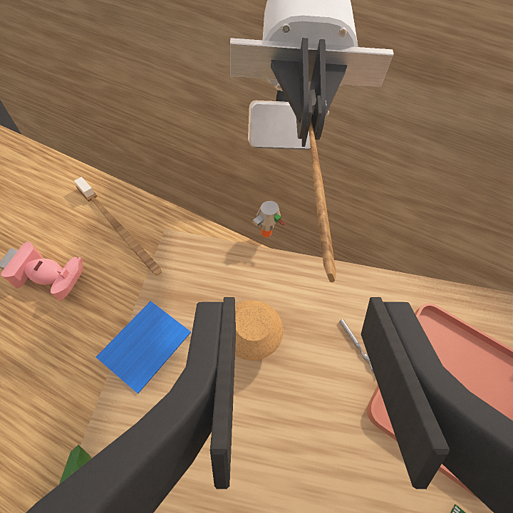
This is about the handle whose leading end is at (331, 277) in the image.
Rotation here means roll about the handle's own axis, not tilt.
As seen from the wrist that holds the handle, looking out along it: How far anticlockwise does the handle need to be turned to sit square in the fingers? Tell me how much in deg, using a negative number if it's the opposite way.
26
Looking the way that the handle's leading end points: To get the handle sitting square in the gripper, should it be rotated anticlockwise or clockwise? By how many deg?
26° anticlockwise
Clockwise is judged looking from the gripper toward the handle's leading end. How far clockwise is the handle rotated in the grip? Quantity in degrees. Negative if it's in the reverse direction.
26
